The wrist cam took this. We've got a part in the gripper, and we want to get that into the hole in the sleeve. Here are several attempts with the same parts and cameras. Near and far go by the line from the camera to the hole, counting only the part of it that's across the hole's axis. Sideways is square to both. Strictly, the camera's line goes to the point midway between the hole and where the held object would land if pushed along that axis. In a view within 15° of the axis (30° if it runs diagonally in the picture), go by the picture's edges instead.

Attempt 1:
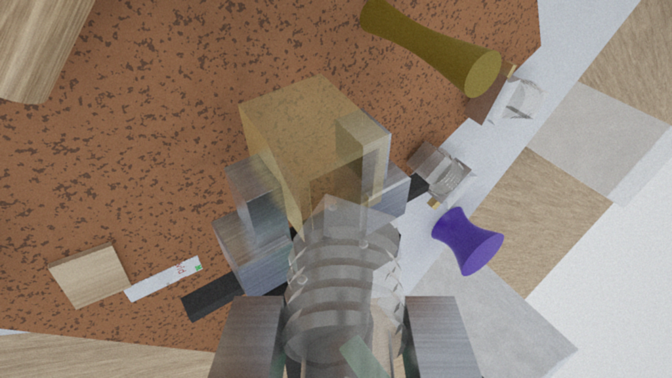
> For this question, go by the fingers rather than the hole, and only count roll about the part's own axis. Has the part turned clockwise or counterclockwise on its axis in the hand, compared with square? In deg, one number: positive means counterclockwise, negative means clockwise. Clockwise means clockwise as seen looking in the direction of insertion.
-27.0

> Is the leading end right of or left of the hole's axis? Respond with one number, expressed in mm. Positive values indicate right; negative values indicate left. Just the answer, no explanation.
-7.7

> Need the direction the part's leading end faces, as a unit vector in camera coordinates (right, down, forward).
[0.01, -0.74, 0.67]

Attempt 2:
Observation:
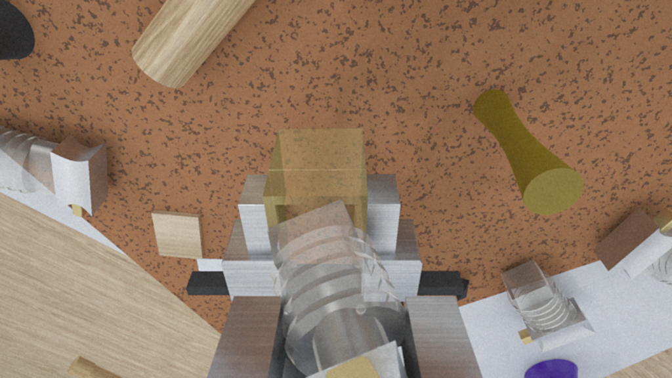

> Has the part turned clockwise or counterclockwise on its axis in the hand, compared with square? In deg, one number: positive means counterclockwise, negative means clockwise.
+14.2

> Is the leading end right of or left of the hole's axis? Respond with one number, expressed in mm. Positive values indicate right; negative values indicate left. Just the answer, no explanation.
-0.7

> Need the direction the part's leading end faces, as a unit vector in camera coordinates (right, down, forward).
[-0.27, -0.60, 0.75]

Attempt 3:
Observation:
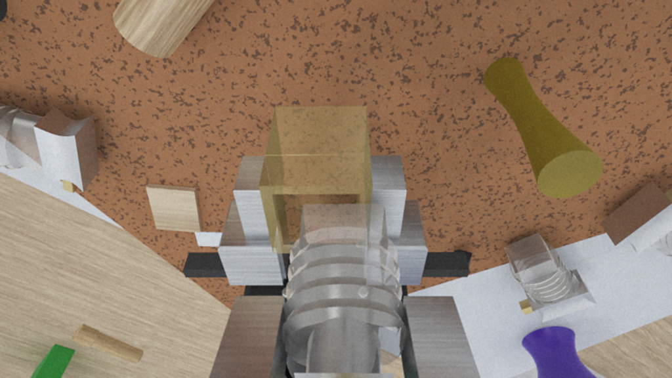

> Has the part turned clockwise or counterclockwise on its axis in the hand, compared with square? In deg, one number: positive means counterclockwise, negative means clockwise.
0.0

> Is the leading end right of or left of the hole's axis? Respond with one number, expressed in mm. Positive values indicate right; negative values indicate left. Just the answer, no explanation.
+8.5

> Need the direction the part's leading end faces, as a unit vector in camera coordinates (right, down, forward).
[0.01, -0.71, 0.71]

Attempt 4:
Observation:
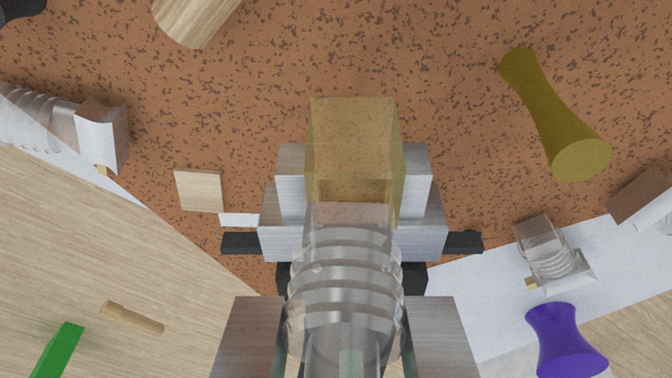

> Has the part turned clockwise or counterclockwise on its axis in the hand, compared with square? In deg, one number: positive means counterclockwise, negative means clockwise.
0.0

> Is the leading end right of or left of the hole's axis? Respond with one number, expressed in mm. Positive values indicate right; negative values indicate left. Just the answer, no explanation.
-2.2

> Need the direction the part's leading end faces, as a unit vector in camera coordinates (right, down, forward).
[0.05, -0.74, 0.67]

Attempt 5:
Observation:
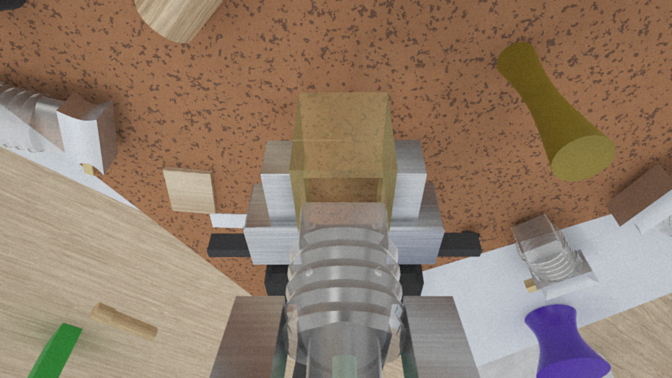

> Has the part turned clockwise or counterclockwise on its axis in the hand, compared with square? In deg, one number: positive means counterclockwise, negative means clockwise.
0.0

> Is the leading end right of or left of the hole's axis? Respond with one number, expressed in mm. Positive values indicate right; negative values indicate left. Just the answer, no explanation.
0.0

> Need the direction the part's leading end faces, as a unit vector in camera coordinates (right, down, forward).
[0.01, -0.74, 0.67]

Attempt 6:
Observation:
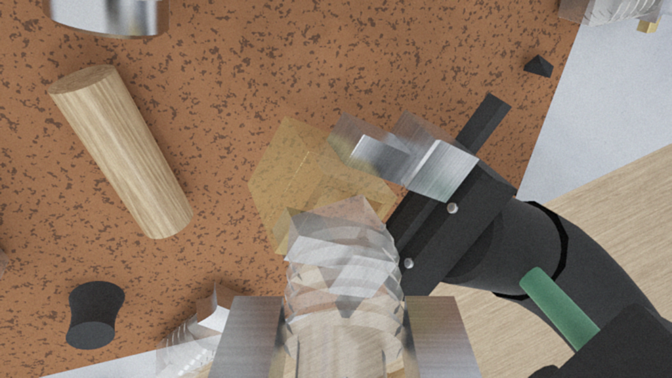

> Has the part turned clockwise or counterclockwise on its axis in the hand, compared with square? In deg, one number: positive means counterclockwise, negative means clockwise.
+25.7

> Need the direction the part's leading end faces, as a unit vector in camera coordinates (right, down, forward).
[0.01, -0.74, 0.67]

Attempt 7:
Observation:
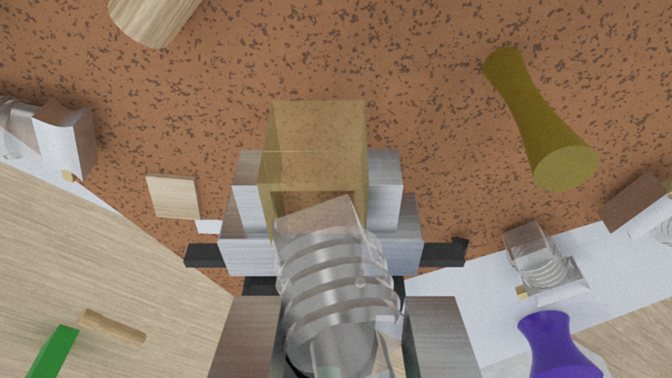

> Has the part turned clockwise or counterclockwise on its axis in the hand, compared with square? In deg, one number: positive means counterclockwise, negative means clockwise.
+14.9

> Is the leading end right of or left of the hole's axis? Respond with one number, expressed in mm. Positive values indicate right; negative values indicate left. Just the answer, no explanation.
+2.0

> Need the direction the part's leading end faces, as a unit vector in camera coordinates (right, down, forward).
[-0.21, -0.72, 0.66]

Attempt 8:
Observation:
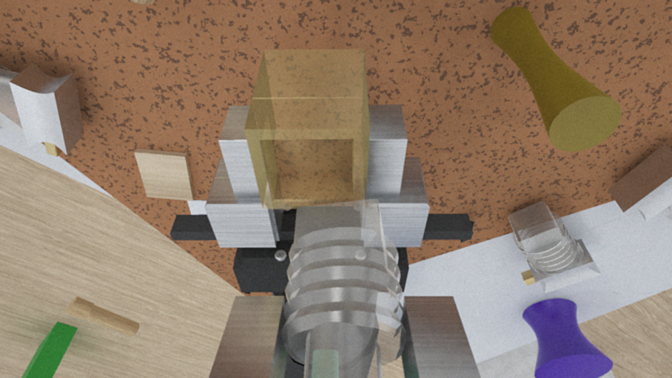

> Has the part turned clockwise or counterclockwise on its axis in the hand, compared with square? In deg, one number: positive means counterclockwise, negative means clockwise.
+9.1

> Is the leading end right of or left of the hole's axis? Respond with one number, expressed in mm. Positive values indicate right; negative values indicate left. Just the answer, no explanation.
+11.0

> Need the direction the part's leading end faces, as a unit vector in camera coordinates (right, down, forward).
[0.01, -0.74, 0.67]
